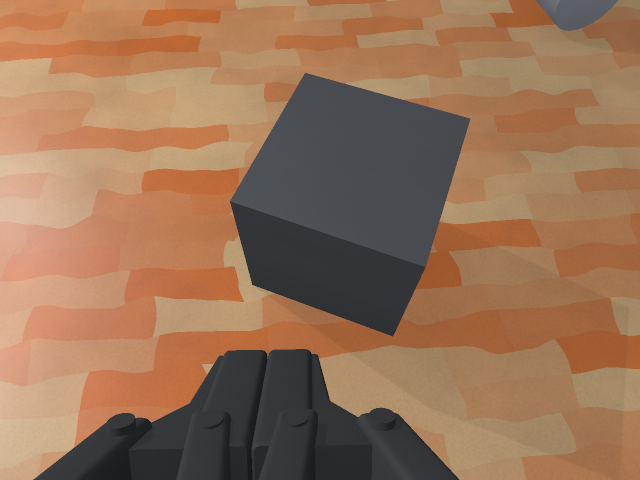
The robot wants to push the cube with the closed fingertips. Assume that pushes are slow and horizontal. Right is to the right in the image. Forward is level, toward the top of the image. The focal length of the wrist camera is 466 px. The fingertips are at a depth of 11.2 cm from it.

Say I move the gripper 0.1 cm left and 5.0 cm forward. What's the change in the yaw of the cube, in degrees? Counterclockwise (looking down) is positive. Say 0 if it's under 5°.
-14
